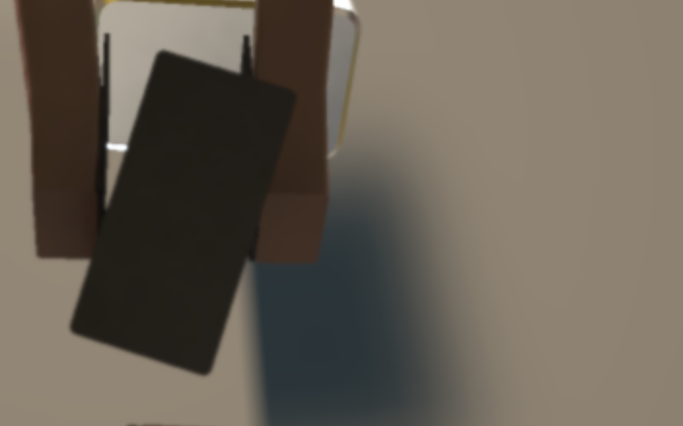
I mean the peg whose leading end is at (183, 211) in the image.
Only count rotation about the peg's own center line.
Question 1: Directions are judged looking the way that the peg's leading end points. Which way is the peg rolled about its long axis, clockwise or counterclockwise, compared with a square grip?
Counterclockwise

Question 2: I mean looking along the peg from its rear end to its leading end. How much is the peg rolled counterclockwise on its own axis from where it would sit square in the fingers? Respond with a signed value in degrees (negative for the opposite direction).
17

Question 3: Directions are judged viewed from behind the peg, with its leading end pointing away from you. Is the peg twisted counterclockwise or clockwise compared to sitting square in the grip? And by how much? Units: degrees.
Counterclockwise, 17°

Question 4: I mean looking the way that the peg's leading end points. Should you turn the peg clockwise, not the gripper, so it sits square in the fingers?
Yes
